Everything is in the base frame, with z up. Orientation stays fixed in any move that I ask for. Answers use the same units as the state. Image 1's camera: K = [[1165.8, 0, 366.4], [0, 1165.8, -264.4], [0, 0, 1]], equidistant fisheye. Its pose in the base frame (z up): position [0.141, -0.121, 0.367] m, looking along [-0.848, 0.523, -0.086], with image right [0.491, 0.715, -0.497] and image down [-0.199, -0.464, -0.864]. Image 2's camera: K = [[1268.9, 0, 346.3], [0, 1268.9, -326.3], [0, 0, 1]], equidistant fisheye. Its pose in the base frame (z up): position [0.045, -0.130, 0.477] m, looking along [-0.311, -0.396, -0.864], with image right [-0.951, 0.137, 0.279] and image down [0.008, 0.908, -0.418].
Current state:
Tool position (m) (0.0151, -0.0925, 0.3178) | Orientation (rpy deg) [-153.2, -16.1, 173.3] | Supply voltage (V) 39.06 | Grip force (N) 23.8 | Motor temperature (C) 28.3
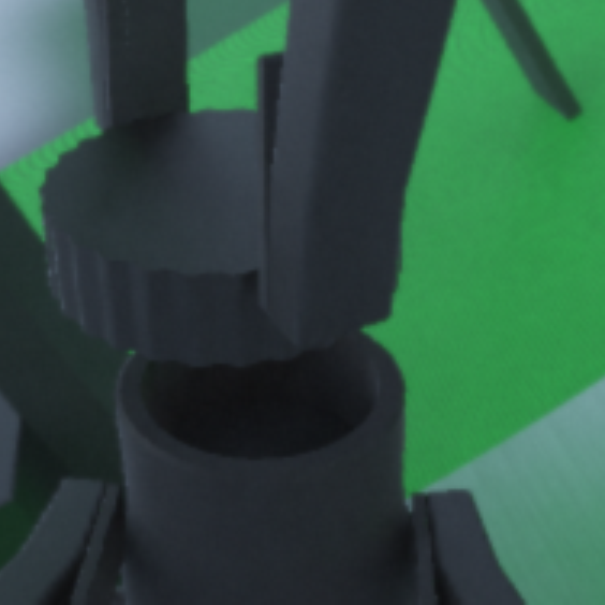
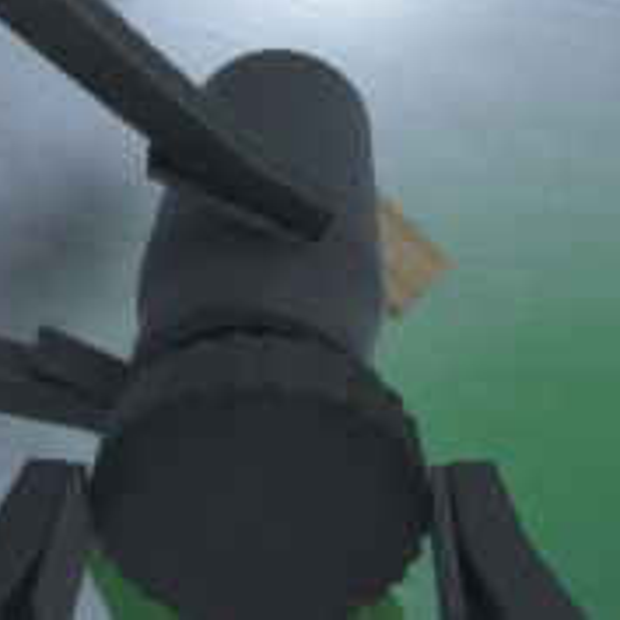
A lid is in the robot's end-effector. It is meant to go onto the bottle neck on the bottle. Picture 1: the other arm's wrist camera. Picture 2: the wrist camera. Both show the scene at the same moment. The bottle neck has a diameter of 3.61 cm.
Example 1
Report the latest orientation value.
[-153.2, -16.1, 173.3]
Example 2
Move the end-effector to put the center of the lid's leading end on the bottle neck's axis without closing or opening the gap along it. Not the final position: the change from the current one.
(0.0026, 0.0020, -0.0018)
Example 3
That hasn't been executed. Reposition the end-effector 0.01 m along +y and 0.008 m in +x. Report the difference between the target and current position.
(0.0080, 0.0100, 0.0000)
